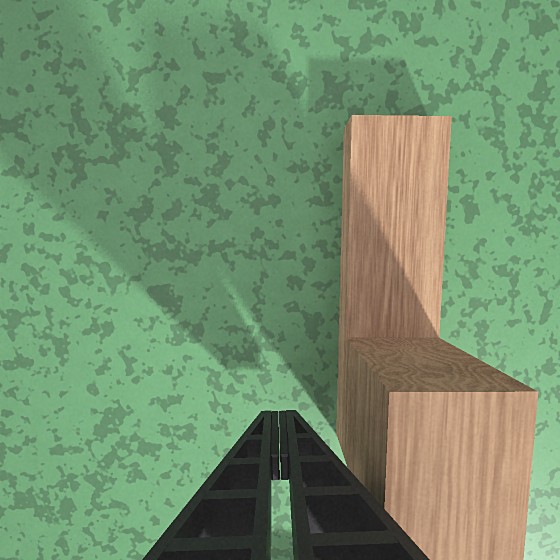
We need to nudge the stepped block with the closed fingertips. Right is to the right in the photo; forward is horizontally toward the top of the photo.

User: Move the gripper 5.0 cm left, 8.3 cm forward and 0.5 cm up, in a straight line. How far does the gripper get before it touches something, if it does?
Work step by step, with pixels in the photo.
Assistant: Path of the gripper's tip: (278, 420) to (116, 173)
Height above the table: 1.1 cm to 1.6 cm
Nothing is in the way.
Answer: All the way

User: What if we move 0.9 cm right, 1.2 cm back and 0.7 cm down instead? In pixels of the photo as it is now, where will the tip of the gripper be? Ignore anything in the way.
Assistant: (303, 439)

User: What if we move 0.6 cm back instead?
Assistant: (278, 436)

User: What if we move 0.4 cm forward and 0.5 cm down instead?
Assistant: (278, 403)

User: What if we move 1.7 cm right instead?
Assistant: (326, 420)

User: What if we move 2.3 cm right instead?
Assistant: (345, 419)
